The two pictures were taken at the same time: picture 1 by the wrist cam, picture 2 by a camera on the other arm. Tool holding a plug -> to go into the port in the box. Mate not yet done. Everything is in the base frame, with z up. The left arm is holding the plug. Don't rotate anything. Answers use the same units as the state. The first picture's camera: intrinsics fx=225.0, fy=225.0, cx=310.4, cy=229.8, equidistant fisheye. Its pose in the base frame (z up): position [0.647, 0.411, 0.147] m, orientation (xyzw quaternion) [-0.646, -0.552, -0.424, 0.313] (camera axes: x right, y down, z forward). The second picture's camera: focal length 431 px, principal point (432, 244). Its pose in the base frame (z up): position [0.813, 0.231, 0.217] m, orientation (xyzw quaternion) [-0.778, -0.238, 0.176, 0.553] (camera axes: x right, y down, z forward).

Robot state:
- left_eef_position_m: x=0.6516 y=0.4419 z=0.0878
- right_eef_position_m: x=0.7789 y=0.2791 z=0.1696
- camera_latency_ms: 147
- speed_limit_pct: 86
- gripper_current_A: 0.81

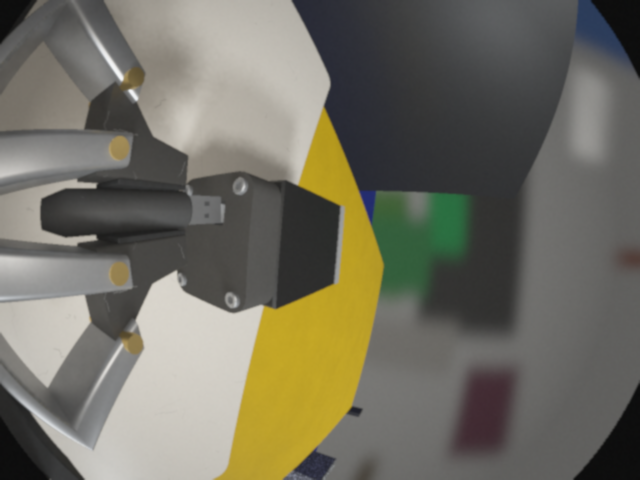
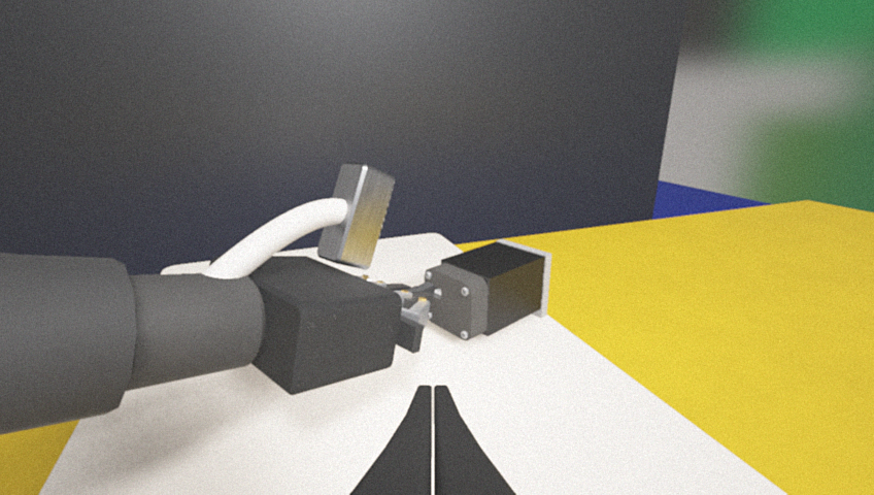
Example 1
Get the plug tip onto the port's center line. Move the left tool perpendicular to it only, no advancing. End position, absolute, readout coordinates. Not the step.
x=0.6519 y=0.4418 z=0.0819
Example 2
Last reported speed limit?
86%
